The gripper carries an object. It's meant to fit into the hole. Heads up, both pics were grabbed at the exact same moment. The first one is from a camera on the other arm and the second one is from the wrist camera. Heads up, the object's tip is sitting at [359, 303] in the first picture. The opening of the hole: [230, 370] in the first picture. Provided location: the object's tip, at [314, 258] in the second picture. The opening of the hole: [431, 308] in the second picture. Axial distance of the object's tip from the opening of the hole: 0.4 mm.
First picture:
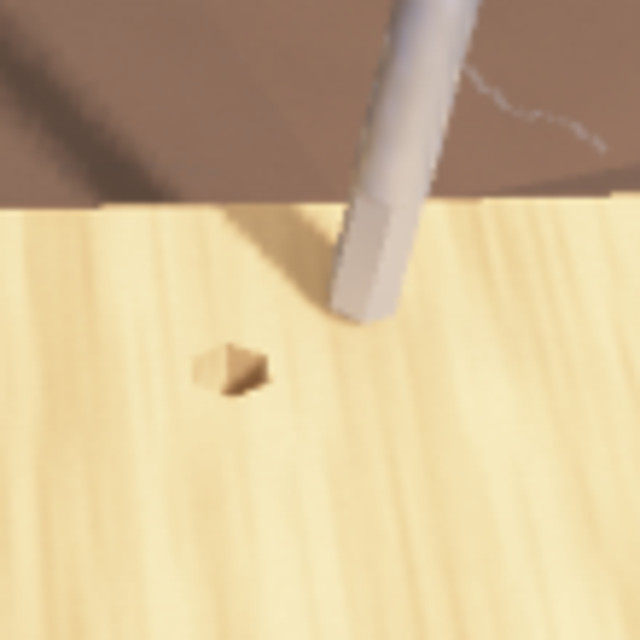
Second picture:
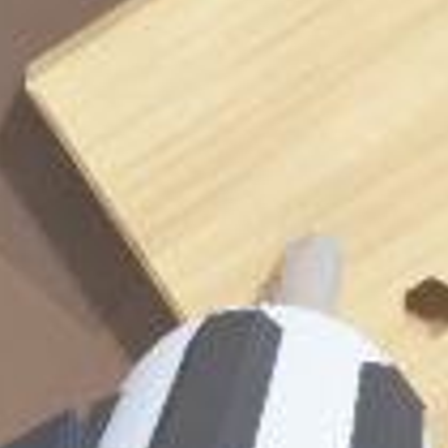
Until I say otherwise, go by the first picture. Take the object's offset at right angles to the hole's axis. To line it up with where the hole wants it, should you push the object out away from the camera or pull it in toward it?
Pull in
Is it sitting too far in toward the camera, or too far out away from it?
Too far out away from it
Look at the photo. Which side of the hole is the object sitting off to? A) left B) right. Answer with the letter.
B
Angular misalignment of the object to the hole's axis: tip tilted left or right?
left
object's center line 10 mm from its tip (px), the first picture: [391, 180]
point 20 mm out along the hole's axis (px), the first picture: [237, 110]
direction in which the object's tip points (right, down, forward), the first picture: [-0.19, 0.68, 0.71]
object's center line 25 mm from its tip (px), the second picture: [301, 314]
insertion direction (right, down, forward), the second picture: [-0.01, -0.45, 0.89]
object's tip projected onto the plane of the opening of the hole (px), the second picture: [314, 257]
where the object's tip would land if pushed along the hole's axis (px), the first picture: [359, 308]
